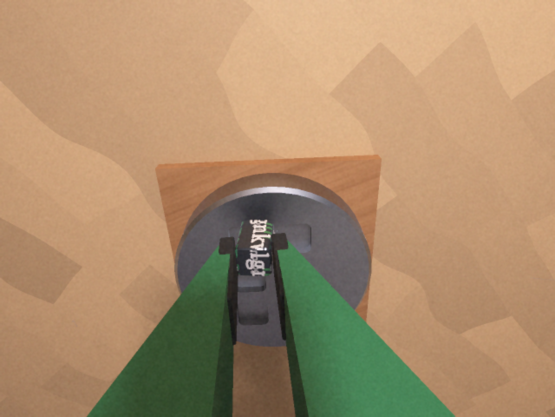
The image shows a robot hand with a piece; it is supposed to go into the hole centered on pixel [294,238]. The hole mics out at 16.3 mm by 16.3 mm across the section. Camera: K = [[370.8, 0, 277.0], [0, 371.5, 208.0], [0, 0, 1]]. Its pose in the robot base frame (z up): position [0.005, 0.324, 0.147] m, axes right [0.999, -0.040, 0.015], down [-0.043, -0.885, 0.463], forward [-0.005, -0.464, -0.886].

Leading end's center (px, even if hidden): (258, 233)
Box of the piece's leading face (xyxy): [242, 220, 273, 244]
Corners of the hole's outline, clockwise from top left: (276, 224), (311, 223), (311, 252), (277, 253)
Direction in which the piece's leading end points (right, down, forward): [0.06, -0.53, 0.85]
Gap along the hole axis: 7.4 mm
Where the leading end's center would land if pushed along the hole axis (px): (258, 224)
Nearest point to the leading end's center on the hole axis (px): (295, 247)

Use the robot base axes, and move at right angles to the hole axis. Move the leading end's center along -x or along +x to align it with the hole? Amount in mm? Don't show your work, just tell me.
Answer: 16.3 mm +x

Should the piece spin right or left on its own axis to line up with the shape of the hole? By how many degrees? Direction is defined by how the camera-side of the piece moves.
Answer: 0.0 degrees

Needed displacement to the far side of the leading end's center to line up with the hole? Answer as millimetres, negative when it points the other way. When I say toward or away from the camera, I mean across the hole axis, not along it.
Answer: +8.3

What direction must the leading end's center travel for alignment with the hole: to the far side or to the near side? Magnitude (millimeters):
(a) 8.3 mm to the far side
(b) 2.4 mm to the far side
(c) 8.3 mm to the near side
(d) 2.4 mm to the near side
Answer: a

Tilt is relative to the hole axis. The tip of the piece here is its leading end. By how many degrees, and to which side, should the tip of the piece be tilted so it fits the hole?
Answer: 4.2° to the left

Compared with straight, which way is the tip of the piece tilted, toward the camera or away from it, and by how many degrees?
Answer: Toward the camera, 4.1°

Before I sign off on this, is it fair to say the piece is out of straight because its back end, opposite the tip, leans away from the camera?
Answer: Yes

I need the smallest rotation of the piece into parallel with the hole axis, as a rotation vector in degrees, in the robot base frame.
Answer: [-4, 4, 0]

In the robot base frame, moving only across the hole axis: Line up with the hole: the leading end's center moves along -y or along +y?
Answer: -y

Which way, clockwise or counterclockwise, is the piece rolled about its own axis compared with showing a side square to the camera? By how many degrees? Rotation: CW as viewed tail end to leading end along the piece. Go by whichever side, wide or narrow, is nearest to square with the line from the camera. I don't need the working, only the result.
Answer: 11.8 degrees counterclockwise
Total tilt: 5.8 degrees
